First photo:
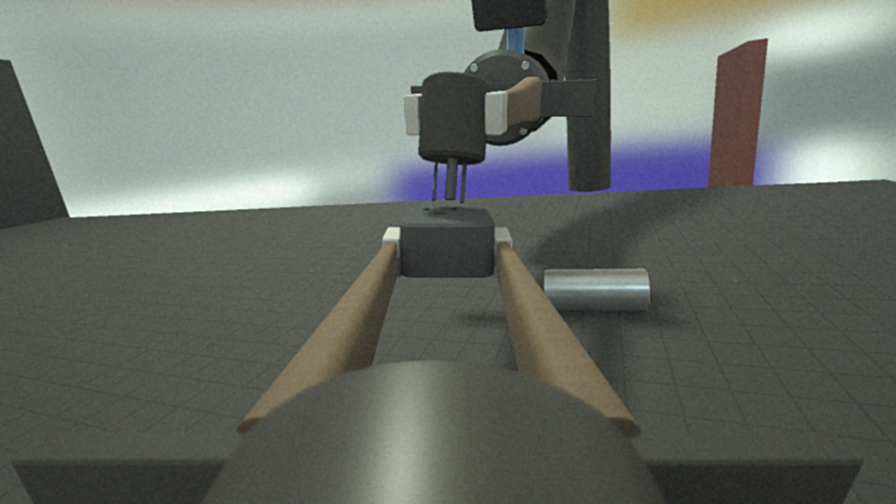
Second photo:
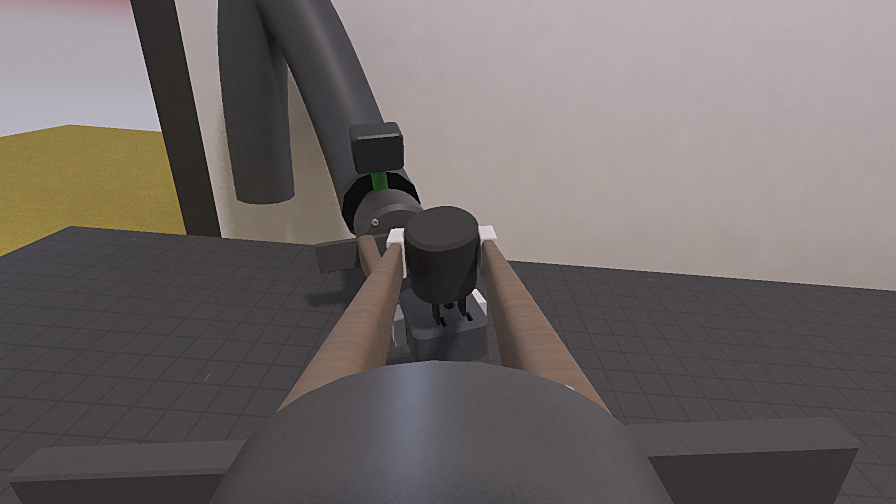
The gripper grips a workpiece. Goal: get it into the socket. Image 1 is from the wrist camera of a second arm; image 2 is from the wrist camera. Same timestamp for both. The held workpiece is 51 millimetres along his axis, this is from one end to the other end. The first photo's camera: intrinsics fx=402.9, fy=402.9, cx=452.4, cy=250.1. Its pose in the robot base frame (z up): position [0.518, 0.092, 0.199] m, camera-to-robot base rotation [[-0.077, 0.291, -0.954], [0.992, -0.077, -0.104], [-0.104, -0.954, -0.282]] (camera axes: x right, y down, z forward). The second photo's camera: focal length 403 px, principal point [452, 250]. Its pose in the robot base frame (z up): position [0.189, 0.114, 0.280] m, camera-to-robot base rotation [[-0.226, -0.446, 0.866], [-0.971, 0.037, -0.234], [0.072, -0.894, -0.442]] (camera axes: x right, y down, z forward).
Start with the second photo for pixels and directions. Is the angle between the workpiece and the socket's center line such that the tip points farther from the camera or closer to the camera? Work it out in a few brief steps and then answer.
If it were straight, the workpiece would be seen about 53° from end-on
It's seen about 39° from end-on
Its tail end leans 53 - 39 = 14° closer to the camera, so its tip points farther from the camera
Answer: farther
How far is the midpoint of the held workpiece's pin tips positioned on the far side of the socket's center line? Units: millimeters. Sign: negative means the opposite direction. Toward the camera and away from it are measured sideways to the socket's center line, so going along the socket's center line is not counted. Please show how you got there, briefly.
The second photo: tip at [445, 308], socket at [452, 312]
The first photo: tip at [448, 201], socket at [440, 211]
Let g be the gap along the axis, d the offset away from the second photo's camera, and s the offset to the right in the second photo
s ≈ -3.5 mm
In the second photo it looks 2.1 mm out along the axis: 0.79 g + 0.62 d + 0.01 s = 2.1
In the first photo it looks 4.2 mm out along the axis: 0.99 g - 0.16 d + 0.05 s = 4.2
Solving: g = 4.1 mm, d = -1.8 mm
Answer: -1.8
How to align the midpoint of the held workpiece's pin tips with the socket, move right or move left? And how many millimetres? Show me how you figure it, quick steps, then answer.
Tip at [445, 308], socket at [452, 312]
Gap along the axis ≈ 4.2 mm
Pushed straight in, it lands at [445, 315]
Its miss has a component of 7.2 px left
Scale that way ≈ 2.07 px/mm
Offset = 7.2 / 2.07 = 3.5 mm
Answer: right, 3.5 mm
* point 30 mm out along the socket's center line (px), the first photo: [439, 140]
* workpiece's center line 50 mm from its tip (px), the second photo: [441, 226]
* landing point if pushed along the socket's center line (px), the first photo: [449, 210]
